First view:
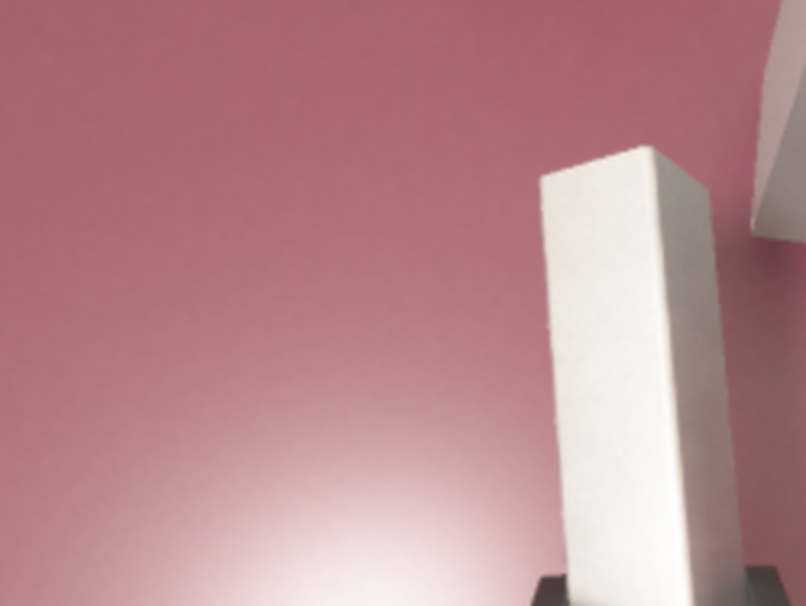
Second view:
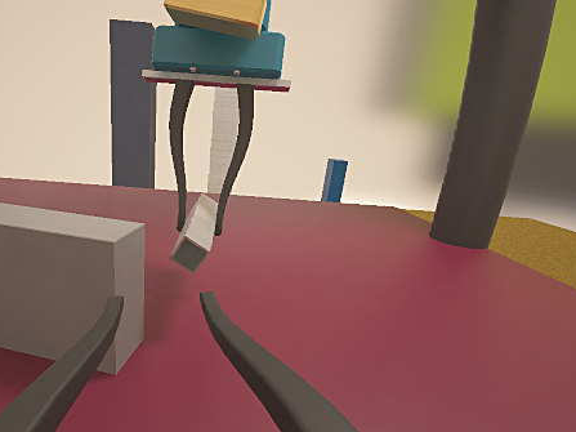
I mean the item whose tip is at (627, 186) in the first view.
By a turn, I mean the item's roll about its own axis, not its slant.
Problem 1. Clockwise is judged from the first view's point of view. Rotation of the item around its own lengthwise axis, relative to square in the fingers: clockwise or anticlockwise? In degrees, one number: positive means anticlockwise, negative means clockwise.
30

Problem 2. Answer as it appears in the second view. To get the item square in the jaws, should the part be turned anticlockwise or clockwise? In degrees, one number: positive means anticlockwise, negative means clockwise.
30

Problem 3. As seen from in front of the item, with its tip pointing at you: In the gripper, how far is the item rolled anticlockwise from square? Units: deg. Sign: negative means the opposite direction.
-30

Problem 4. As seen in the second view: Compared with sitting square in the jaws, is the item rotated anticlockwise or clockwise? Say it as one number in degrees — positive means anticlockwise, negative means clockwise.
-30
